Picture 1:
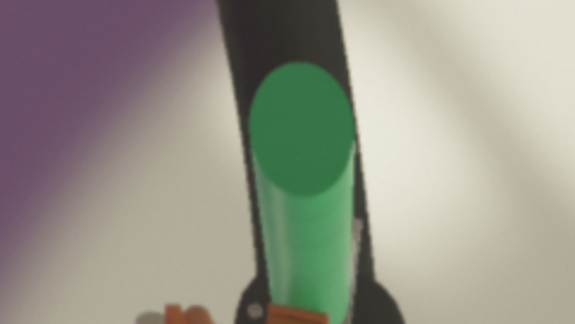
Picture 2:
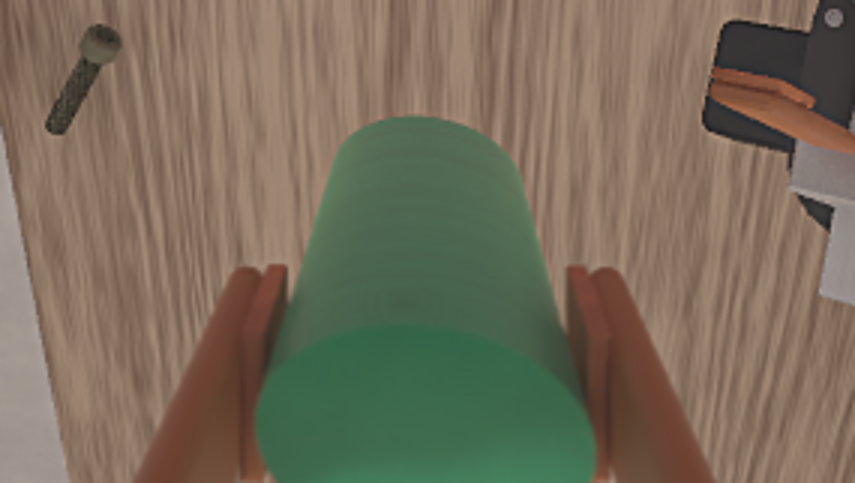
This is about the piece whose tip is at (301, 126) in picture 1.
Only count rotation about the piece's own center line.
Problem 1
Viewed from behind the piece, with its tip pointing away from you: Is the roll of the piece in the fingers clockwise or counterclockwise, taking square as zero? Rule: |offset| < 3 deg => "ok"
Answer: Clockwise

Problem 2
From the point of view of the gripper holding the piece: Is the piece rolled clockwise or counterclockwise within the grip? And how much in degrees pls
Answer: Clockwise, 10 deg

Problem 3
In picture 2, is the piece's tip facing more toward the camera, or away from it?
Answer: Away

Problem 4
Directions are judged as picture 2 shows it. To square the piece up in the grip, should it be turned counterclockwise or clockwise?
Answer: Counterclockwise
